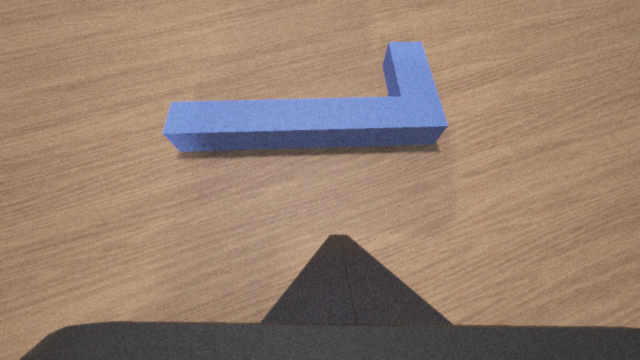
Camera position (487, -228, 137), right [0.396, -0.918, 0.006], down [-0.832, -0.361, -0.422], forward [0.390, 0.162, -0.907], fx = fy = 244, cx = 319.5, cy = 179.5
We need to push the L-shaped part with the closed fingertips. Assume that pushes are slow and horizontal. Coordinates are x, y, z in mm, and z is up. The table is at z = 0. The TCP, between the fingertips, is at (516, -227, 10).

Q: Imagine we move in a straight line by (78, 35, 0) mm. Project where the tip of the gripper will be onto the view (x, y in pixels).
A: (333, 108)

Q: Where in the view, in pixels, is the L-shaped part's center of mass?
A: (332, 112)

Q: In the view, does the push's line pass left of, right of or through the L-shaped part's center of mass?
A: Through it

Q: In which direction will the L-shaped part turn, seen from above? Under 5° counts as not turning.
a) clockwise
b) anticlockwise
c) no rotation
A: c
